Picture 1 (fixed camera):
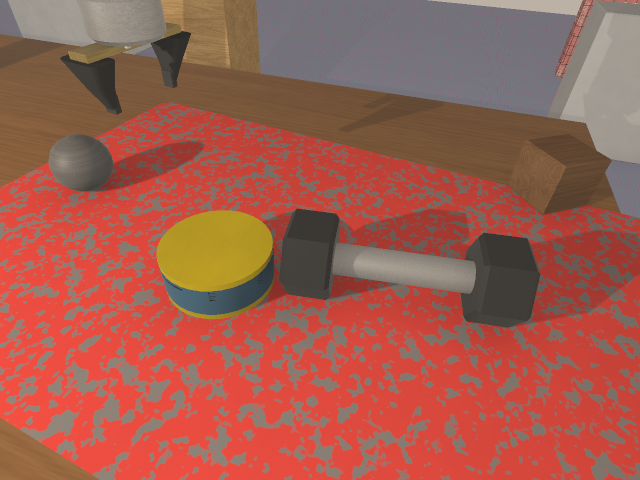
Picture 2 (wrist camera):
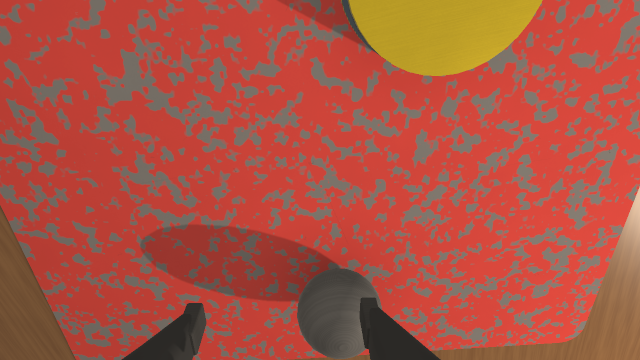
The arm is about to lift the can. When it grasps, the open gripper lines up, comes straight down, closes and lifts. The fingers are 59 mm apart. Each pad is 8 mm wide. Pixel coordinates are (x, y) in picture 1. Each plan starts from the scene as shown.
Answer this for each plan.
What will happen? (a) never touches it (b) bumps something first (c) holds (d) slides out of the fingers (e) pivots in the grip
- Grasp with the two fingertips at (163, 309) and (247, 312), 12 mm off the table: d
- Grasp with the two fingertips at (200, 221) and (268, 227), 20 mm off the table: d
